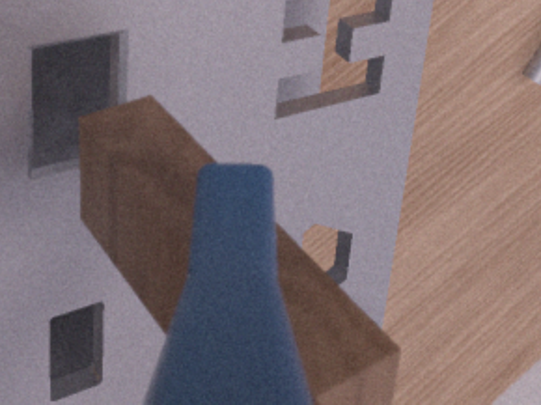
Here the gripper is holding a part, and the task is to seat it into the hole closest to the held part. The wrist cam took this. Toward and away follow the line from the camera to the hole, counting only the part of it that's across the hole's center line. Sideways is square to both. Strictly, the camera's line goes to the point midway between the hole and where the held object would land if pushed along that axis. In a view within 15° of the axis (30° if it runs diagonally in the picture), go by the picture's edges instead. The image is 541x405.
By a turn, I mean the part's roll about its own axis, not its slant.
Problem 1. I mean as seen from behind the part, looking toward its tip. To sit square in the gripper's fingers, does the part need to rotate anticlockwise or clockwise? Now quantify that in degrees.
Anticlockwise, 2°
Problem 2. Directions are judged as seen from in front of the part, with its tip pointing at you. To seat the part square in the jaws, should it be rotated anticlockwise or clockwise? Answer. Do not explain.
Clockwise
